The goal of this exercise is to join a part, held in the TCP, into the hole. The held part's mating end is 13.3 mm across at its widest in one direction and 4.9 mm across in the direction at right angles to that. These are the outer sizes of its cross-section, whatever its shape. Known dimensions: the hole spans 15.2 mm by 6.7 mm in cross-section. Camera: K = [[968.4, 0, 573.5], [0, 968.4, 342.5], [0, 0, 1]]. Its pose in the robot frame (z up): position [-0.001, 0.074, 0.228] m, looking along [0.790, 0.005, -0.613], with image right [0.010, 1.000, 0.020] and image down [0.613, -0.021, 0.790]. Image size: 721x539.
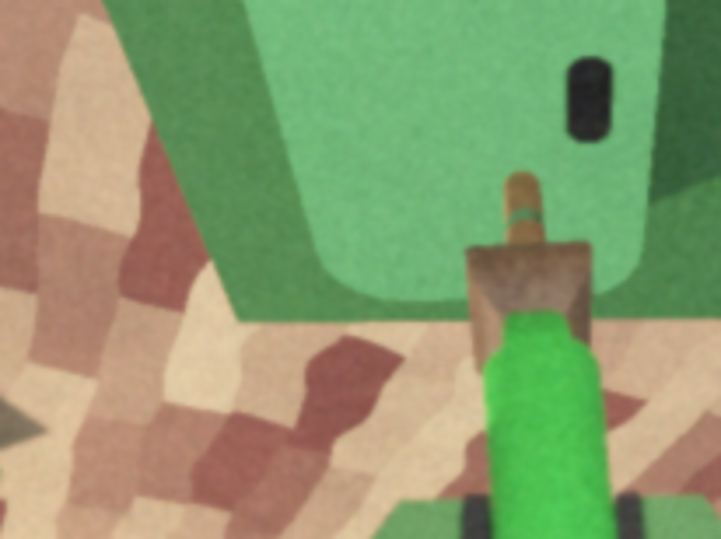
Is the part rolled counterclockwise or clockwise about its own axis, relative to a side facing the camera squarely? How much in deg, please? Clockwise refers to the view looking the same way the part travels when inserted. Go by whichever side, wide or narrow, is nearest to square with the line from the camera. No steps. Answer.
clockwise, 2°

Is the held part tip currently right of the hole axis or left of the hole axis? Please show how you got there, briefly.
Tip at (522, 211), hole at (589, 101)
Gap along the axis ≈ 16.2 mm
Pushed straight in, it lands at (524, 131)
Its miss has a component of 65.3 px left
Scale that way ≈ 7.11 px/mm
Offset = 65.3 / 7.11 = 9.2 mm
Answer: left

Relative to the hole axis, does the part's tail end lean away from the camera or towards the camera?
towards

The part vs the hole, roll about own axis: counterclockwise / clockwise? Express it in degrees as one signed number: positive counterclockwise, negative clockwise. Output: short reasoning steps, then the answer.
Across its tip, its midline runs from (505, 212) to (540, 210)
Matched to the hole, that would run from (505, 212) to (540, 210)
So it's rolled about 0°
Answer: 0

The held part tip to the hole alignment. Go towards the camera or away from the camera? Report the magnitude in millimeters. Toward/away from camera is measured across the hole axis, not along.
towards, 5.1 mm

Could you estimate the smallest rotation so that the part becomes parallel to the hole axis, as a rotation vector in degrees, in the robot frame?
[4, 10, 0]

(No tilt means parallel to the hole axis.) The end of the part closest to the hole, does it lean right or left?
It leans left.

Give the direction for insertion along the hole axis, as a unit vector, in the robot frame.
[0.00, 0.00, -1.00]

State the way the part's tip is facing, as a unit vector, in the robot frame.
[0.17, -0.07, -0.98]

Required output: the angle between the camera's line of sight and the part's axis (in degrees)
34°

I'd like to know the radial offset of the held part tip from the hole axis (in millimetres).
10.5 mm
